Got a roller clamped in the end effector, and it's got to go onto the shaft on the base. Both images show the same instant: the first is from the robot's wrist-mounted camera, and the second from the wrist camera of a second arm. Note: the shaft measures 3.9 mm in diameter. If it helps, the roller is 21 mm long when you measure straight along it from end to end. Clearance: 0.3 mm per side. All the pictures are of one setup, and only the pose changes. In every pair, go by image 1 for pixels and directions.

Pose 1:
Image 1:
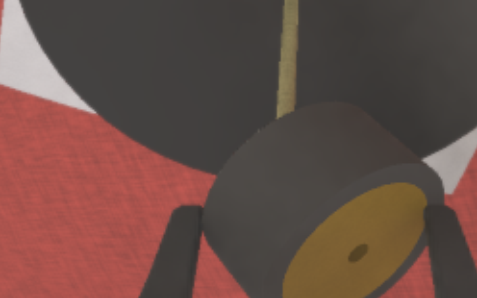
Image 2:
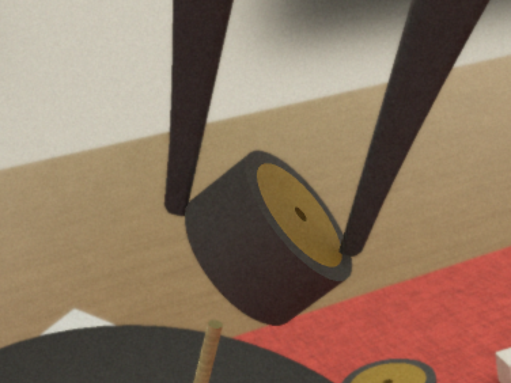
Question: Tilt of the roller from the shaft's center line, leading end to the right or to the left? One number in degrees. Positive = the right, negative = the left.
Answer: -35

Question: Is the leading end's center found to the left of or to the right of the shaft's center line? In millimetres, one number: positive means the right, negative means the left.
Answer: 2

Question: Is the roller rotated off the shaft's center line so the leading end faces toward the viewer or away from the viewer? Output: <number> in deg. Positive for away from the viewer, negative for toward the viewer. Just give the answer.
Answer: -1
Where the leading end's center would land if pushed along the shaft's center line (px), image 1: x=294, y=126

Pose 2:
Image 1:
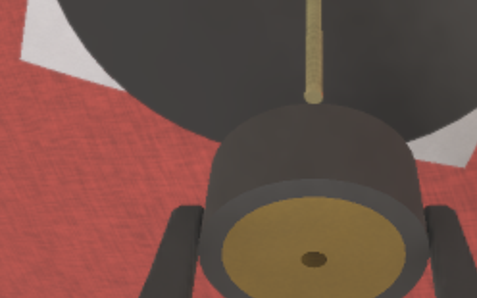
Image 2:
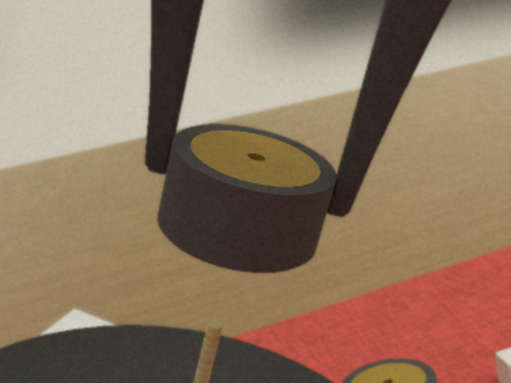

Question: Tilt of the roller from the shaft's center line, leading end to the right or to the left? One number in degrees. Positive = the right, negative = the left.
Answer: 0

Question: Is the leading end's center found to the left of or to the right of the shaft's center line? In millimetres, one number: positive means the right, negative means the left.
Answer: 0

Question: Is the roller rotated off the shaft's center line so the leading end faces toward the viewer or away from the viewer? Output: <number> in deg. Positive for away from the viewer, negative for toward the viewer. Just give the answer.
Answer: 0
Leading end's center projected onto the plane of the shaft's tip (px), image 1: x=313, y=97

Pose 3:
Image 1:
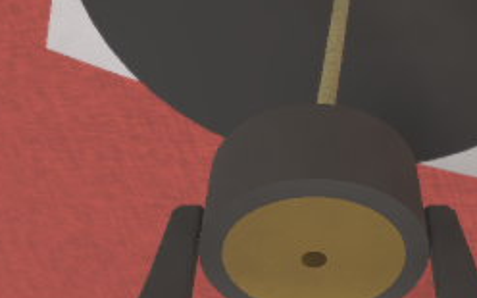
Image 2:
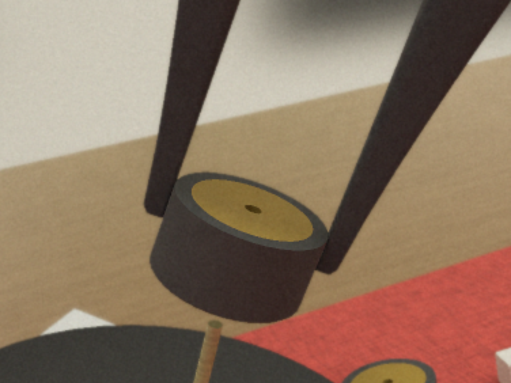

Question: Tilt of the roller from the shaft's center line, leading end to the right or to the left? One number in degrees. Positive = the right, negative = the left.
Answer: -6

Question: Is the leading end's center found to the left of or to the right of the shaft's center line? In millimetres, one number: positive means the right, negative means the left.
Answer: 0

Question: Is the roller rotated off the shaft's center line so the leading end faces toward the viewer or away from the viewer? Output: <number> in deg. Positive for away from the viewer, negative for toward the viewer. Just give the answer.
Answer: 4
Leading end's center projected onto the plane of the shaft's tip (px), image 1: x=321, y=135

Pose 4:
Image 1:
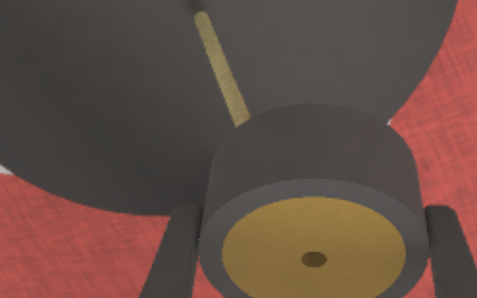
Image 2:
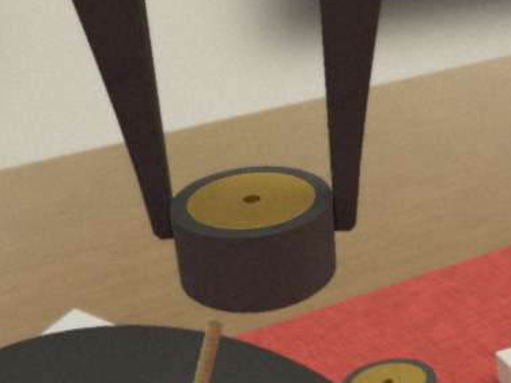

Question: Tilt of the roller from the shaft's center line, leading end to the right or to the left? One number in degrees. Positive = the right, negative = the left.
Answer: 18

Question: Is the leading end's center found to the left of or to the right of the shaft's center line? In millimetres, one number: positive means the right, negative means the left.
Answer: 8
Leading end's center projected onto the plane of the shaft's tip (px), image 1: x=289, y=133

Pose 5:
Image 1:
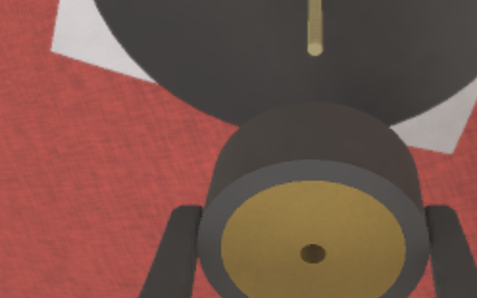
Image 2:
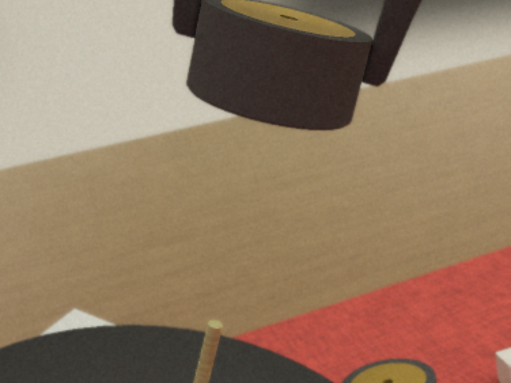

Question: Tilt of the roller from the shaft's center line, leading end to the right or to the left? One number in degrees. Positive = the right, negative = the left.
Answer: 1

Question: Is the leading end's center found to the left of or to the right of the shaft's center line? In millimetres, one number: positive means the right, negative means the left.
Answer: 0

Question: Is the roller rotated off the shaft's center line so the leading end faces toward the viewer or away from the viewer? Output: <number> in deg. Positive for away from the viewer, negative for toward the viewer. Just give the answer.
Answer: 5
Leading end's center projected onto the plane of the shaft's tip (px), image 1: x=315, y=41
